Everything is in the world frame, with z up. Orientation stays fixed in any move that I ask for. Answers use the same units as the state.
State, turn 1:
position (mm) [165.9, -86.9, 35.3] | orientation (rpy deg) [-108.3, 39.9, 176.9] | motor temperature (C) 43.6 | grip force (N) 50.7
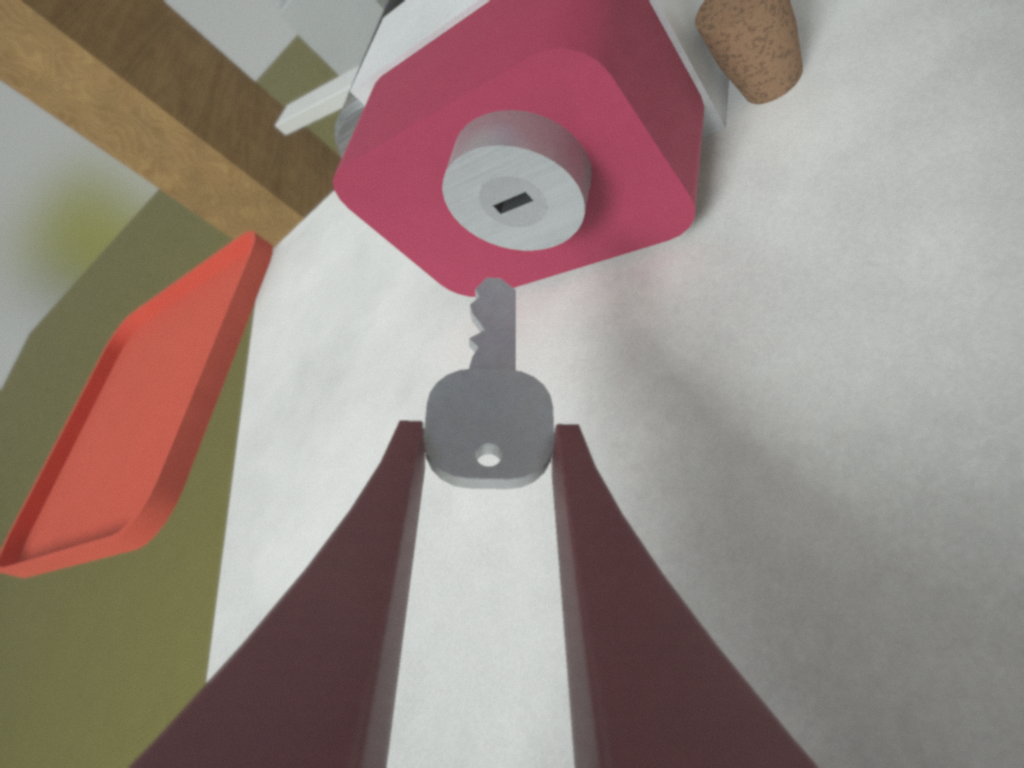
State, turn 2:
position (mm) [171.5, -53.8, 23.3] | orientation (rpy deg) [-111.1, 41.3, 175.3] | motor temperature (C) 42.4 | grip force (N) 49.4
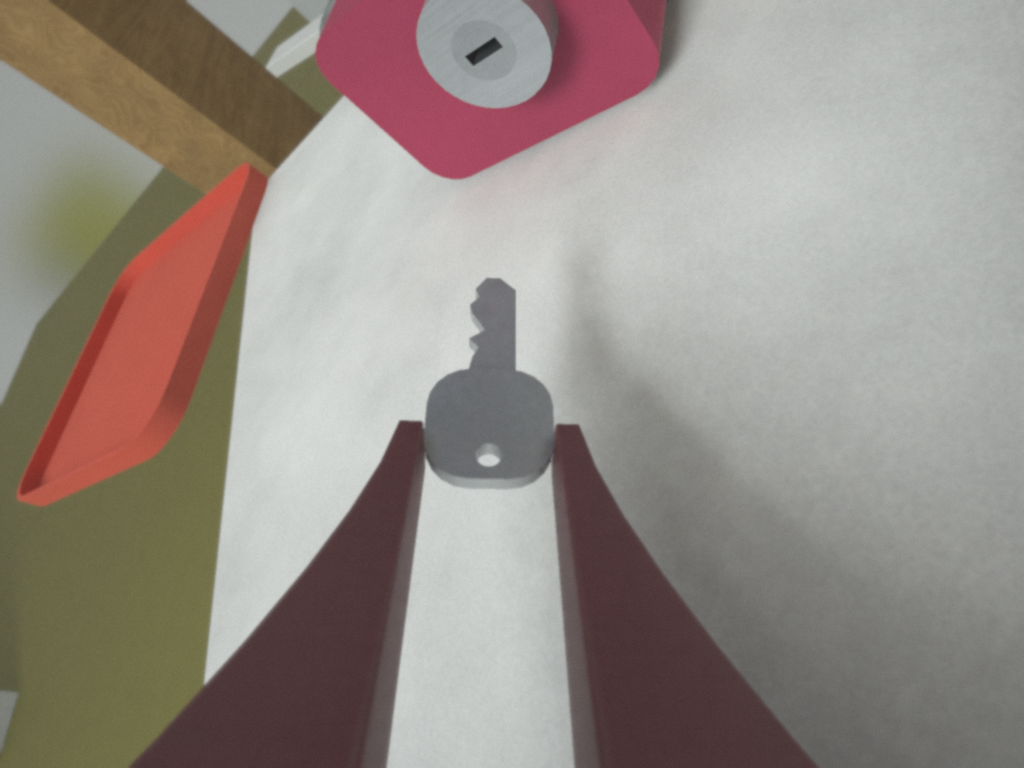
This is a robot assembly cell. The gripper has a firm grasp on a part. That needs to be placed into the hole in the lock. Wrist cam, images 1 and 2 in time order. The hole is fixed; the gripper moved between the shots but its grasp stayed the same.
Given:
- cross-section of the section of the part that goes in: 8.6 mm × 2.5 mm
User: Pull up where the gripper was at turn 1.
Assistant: [165.9, -86.9, 35.3]
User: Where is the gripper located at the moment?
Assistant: [171.5, -53.8, 23.3]
